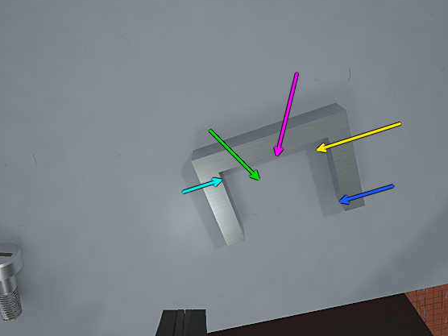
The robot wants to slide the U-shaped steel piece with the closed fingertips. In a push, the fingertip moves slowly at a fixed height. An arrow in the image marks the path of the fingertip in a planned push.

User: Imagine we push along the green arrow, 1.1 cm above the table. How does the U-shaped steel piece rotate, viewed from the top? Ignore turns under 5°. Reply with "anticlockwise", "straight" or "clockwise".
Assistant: anticlockwise
